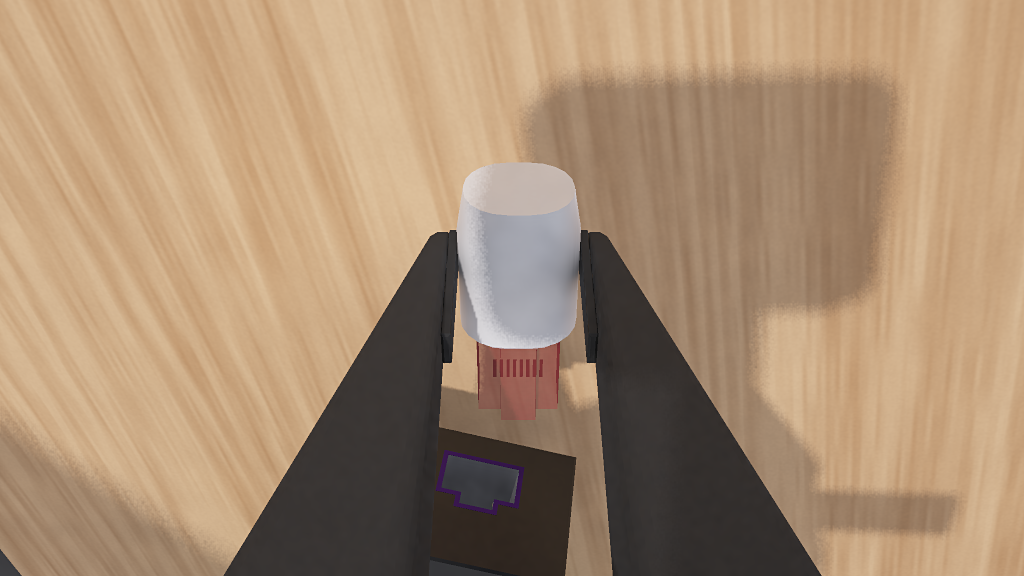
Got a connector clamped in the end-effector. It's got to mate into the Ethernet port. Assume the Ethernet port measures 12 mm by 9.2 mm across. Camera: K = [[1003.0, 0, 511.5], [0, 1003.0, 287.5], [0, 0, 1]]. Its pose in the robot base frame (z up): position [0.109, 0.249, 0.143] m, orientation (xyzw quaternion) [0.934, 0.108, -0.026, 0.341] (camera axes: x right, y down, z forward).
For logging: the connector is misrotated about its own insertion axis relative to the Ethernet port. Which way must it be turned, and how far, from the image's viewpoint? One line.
clockwise 7 degrees
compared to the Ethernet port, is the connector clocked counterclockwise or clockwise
counterclockwise
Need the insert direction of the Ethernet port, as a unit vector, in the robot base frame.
[0.00, -1.00, 0.00]
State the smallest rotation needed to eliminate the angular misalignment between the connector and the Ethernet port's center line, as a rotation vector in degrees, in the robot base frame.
[1, 0, -11]
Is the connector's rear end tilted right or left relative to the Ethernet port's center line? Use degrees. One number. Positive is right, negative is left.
-11
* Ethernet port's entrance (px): (480, 478)
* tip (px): (517, 394)
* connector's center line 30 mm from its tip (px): (518, 230)
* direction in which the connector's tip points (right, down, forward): [0.00, 0.78, 0.63]
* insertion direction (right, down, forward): [-0.18, 0.74, 0.64]
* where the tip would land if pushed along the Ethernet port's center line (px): (493, 482)
